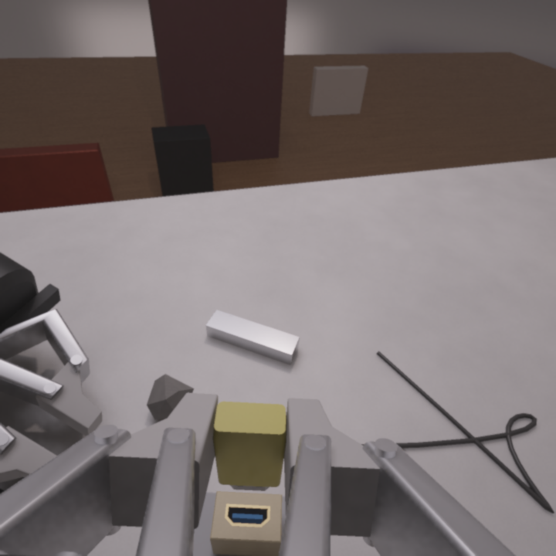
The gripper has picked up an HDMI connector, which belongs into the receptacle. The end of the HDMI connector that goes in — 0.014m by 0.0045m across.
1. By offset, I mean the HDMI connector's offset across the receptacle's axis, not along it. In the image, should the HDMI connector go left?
Yes
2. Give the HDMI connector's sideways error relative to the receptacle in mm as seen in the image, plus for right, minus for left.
+0.8 mm
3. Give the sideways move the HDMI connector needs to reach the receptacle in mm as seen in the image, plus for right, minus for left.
-0.8 mm
